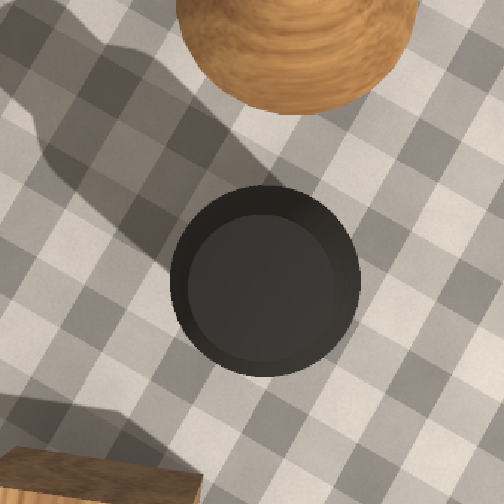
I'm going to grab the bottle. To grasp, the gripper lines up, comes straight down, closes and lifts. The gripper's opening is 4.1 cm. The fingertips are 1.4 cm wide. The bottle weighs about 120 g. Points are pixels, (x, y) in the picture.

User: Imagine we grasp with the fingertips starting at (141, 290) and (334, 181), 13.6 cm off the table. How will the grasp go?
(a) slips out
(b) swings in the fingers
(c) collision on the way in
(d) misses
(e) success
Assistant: d
